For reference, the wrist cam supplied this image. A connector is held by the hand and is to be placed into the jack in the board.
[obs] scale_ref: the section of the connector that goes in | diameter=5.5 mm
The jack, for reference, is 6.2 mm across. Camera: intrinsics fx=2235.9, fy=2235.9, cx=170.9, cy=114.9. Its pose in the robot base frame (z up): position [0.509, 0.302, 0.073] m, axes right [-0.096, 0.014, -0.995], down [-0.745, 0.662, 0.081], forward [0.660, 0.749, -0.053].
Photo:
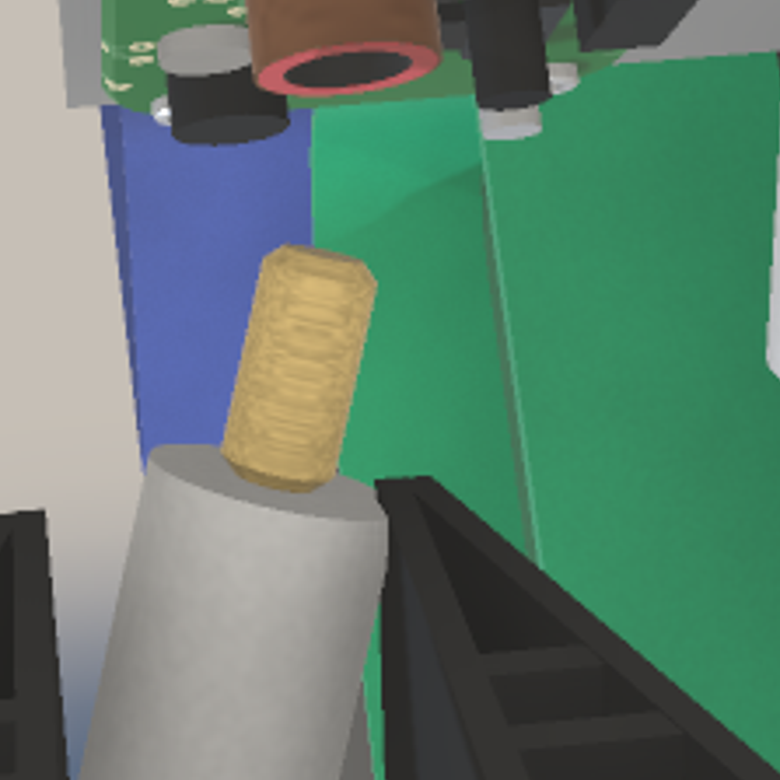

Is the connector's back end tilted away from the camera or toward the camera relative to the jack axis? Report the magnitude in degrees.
Away, 17°
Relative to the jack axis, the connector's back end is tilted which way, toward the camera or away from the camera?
Away
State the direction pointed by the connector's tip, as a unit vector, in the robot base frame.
[0.67, -0.69, -0.29]
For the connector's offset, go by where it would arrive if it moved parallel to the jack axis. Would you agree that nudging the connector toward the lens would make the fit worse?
No
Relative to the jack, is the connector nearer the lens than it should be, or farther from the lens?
Farther
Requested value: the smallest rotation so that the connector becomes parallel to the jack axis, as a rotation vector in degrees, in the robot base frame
[-8, -15, 19]
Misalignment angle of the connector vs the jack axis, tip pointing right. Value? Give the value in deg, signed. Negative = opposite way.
19
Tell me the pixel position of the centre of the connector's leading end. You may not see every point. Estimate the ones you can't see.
(323, 253)
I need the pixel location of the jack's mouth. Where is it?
(347, 69)
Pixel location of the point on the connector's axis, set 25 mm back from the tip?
(210, 765)
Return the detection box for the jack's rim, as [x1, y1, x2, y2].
[283, 50, 412, 87]
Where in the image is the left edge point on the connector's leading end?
(283, 244)
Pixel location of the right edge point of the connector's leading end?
(363, 262)
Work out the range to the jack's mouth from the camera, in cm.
10.6 cm
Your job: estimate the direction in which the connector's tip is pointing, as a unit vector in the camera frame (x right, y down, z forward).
[0.21, -0.98, -0.06]
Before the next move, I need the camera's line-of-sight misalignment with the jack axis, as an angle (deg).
74°
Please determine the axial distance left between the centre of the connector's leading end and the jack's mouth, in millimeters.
8.4 mm
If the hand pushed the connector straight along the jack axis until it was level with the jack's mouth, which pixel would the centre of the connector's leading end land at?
(304, 81)
